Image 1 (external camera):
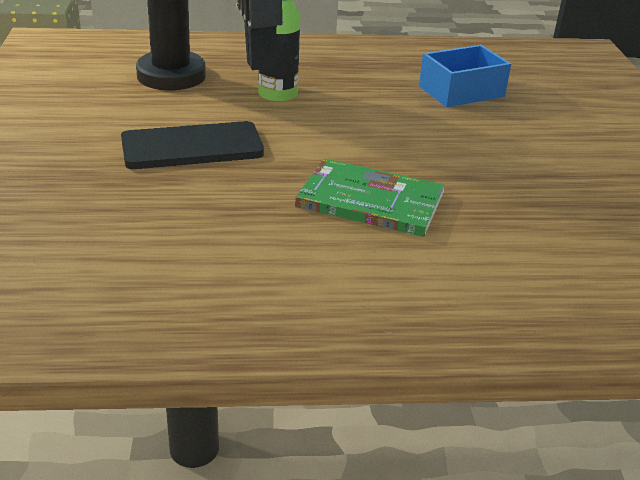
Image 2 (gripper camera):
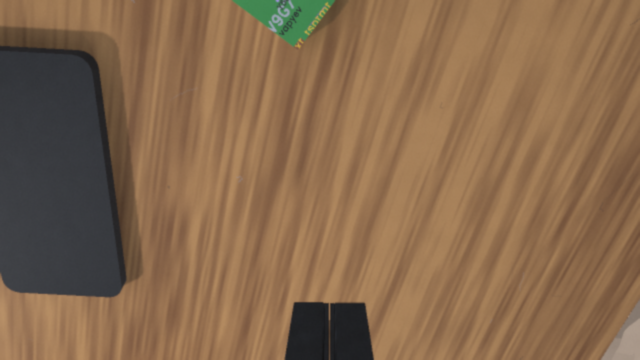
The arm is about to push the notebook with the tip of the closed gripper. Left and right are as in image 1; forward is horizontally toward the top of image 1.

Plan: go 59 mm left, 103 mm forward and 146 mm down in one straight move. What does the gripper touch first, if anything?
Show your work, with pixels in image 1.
Path of the gripper's tip: (261, 64) to (212, 150)
Height above the table: 165 mm to 19 mm
Nothing is in the way.
Answer: Nothing
